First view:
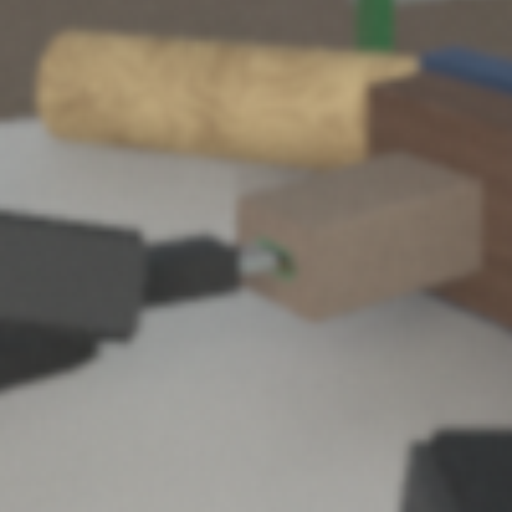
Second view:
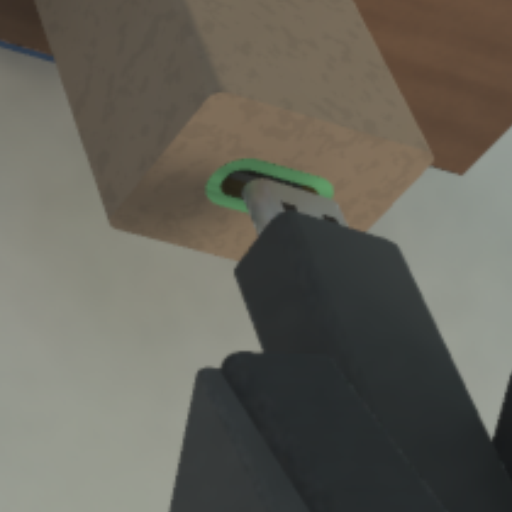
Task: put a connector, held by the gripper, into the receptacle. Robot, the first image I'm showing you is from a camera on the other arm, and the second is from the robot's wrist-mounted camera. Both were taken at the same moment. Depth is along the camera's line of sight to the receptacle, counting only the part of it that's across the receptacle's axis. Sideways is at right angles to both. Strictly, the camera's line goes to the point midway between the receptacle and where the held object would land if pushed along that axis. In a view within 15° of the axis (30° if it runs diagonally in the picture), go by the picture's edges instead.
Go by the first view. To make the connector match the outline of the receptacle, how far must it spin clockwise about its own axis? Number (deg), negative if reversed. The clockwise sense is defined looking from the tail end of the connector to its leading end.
2
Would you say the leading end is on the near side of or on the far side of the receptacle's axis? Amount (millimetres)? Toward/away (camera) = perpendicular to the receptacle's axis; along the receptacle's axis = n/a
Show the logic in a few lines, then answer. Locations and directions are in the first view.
The first view: leading end at (264, 255), receptacle at (274, 259)
The second view: leading end at (289, 198), receptacle at (269, 191)
Let g be the gap along the axis, d the offset away from the first view's camera, and s the offset downward in the first view
s ≈ -1.0 mm
In the first view it looks 1.3 mm out along the axis: 0.85 g + 0.53 d = 1.3
In the second view it looks 1.1 mm across the axis (right is positive): -0.91 d - 0.42 s = 1.1
Solving: g = 2.0 mm, d = -0.7 mm
Answer: 0.7 mm to the near side
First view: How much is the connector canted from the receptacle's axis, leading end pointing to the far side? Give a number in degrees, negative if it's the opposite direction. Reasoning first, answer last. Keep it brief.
Leading end at (264, 255)
20 mm back along its center line: (148, 275)
If it were straight, that would be at (155, 288)
The difference has a component of 3.4 px to the far side
At about 3.11 px/mm, that's 3.4 / 3.11 = 1.1 mm
Its tail end leans asin(1.1 / 20) = 3° that way, so its leading end points to the near side
Answer: -3
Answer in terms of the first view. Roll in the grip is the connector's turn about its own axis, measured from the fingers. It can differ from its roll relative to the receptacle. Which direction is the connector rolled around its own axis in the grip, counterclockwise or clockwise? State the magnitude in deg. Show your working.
Across its leading end, its midline runs from (264, 263) to (265, 247)
Square in the fingers, that would run from (266, 263) to (263, 247)
So it's rolled about 17° clockwise
Answer: 17 degrees clockwise
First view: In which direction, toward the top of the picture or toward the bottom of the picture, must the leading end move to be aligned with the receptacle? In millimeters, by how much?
1.0 mm down
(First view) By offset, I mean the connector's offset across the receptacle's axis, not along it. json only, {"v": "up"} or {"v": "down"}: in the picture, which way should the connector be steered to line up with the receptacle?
{"v": "down"}
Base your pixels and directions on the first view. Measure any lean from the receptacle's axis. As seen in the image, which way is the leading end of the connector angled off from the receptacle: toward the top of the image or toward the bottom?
bottom
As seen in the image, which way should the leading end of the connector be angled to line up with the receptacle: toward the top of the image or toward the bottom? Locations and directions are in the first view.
top
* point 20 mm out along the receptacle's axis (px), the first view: (165, 292)
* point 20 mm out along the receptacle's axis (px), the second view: (351, 384)
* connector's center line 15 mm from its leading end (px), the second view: (344, 328)
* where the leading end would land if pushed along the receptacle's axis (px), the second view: (281, 181)
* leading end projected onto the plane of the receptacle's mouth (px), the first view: (275, 252)
